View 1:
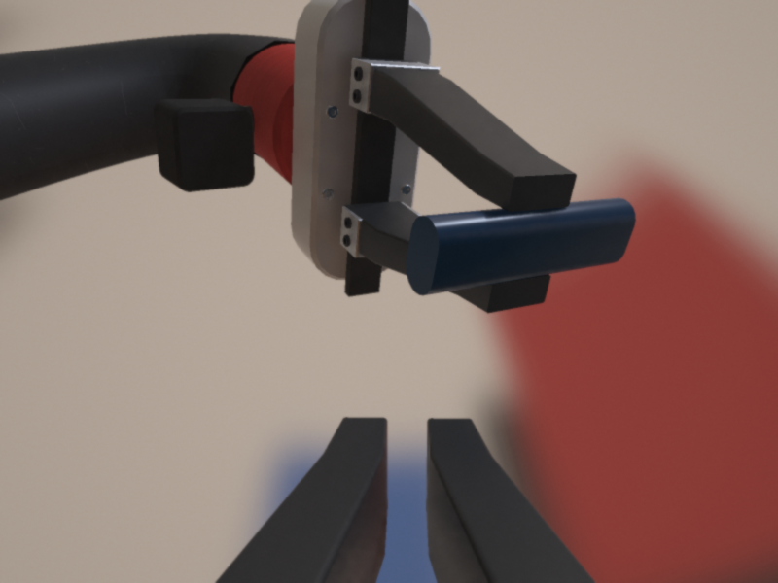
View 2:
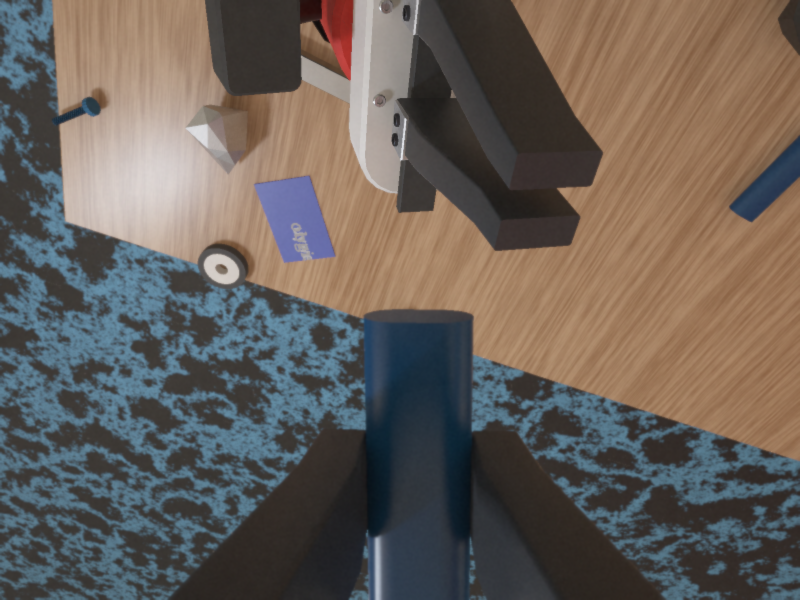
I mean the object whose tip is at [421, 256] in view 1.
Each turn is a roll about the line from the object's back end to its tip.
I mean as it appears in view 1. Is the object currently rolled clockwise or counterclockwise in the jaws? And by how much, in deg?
2.9° clockwise
